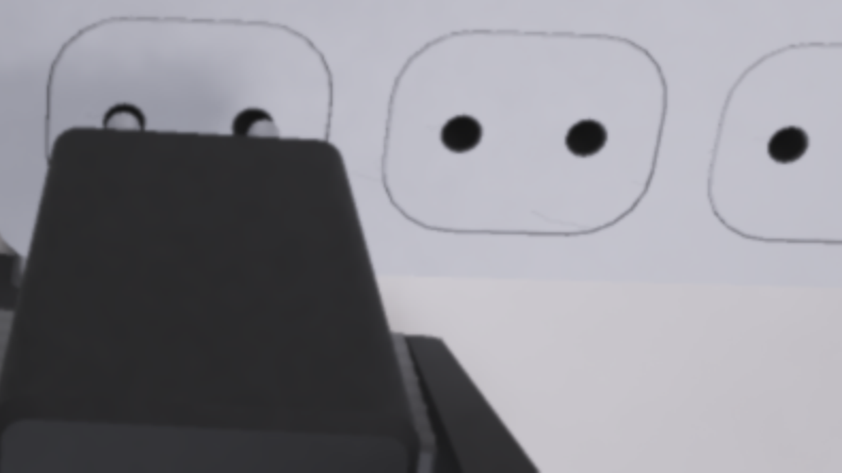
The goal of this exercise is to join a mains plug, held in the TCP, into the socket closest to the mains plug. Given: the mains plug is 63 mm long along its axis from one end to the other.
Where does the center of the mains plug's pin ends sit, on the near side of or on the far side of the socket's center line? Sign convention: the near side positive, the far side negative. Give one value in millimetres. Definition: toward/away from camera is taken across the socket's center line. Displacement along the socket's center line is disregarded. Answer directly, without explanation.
5.8

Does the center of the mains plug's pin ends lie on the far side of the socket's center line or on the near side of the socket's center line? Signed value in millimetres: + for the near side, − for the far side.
5.8

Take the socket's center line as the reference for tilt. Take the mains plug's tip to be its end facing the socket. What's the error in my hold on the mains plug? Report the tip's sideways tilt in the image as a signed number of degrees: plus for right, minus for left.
2°

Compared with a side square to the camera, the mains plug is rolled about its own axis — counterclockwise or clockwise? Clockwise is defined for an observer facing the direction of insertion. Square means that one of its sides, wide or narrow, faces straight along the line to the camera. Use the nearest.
clockwise
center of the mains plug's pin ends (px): (193, 129)
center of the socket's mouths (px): (188, 124)
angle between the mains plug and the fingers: 2°
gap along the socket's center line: 12.6 mm
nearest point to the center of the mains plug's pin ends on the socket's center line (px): (192, 168)
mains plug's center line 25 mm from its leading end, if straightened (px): (204, 235)
